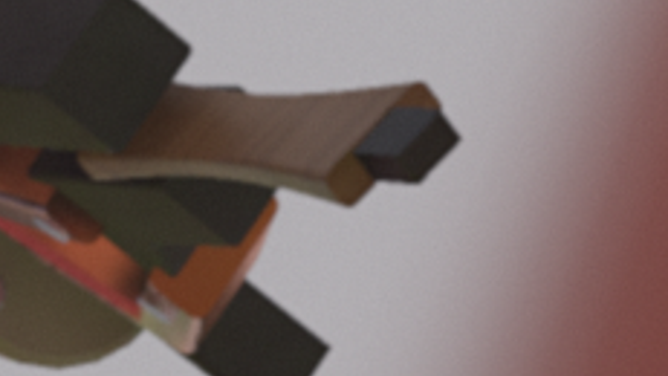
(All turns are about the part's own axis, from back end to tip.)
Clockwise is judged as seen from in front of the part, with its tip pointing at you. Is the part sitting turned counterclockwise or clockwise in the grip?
Clockwise
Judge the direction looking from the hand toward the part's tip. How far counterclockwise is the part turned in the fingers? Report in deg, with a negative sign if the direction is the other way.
11
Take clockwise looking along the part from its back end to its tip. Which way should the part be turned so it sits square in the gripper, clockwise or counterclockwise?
Clockwise
